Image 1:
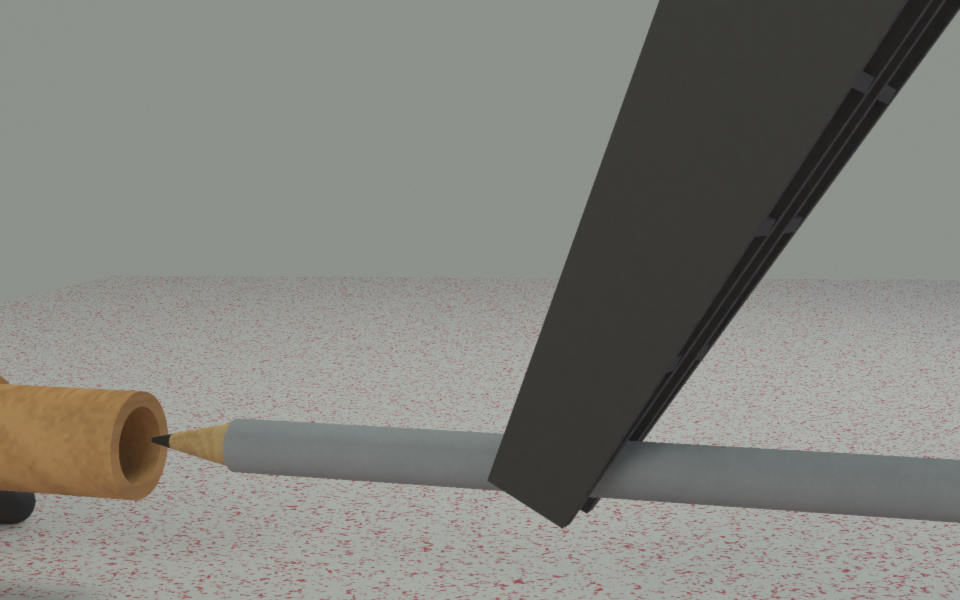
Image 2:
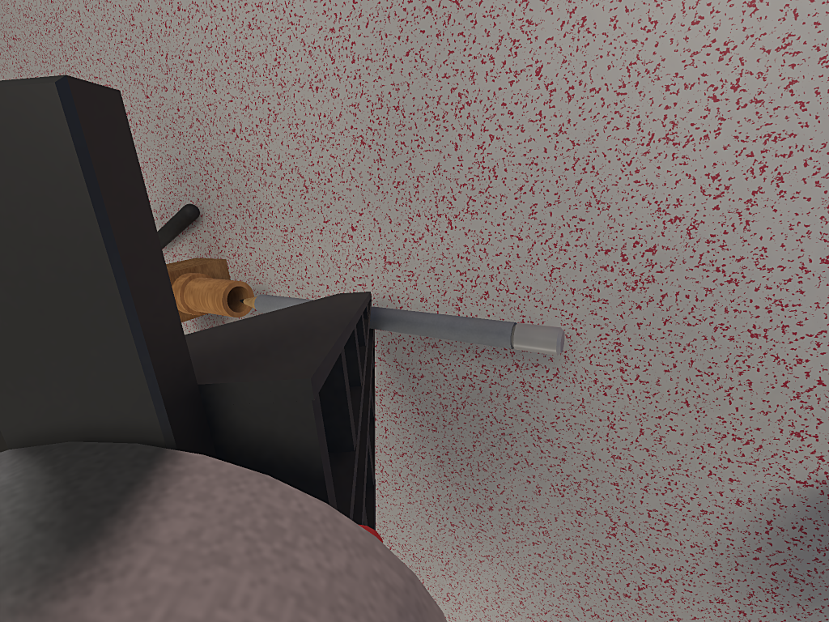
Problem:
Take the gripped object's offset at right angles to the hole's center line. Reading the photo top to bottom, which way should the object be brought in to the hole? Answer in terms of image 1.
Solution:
Toward the bottom
